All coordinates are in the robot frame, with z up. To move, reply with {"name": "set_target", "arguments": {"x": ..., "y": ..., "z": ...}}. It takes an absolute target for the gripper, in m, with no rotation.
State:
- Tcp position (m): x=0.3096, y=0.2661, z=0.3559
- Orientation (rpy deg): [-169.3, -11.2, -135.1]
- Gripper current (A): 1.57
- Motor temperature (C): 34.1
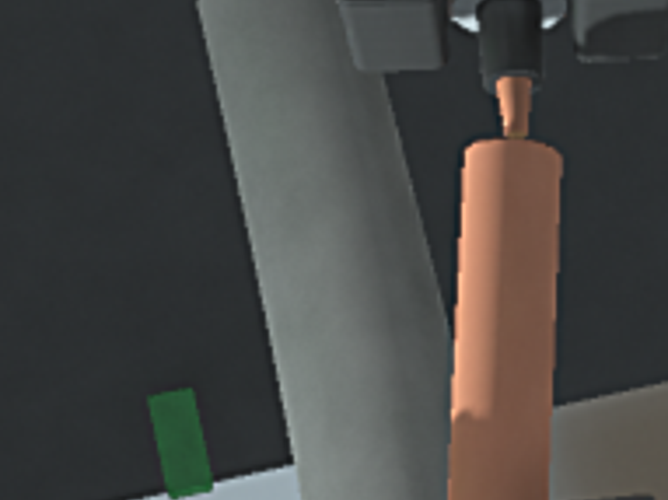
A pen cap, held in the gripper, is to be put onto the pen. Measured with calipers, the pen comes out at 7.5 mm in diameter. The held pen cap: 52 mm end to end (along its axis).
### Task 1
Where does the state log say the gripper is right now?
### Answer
x=0.3096, y=0.2661, z=0.3559
